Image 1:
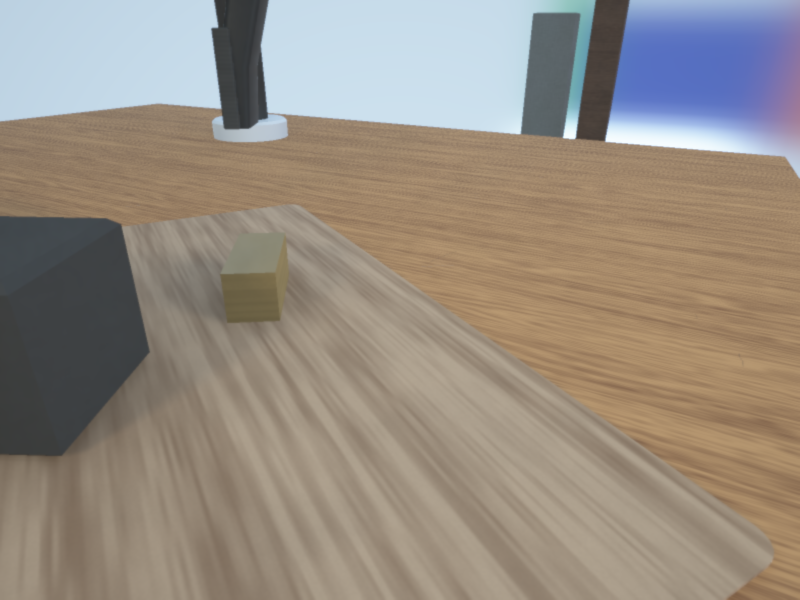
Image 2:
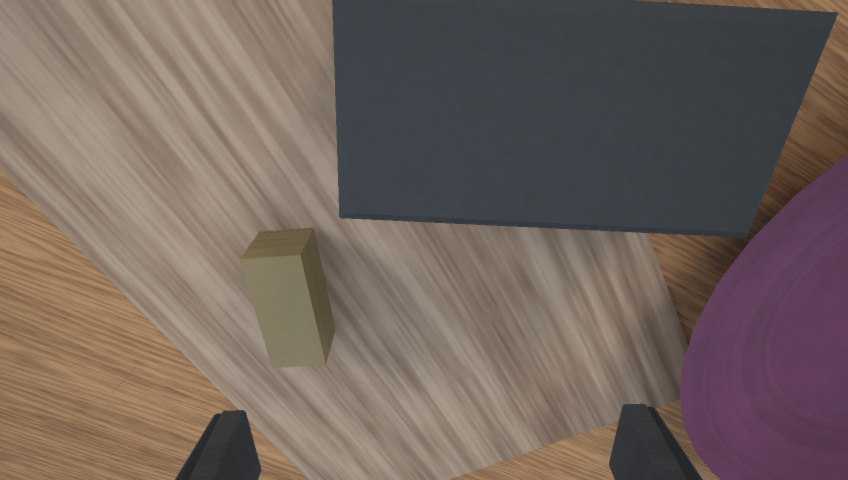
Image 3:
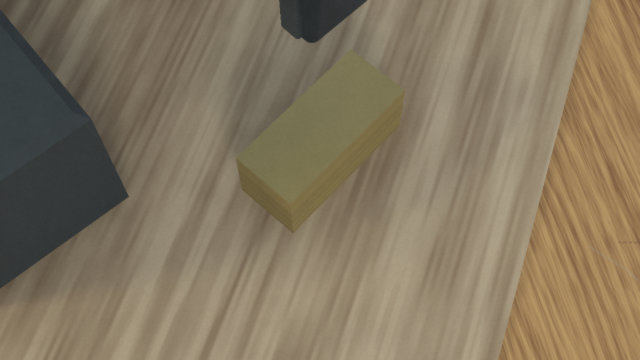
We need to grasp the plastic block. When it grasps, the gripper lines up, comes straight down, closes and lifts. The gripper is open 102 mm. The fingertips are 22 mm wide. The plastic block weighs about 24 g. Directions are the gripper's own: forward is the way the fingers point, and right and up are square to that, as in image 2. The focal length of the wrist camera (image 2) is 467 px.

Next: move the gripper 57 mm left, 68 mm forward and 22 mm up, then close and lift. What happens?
It's held firmly, and lifts cleanly.

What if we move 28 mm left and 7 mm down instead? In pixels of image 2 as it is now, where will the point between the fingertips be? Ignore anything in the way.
(337, 455)

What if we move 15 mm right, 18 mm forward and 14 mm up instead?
(482, 354)
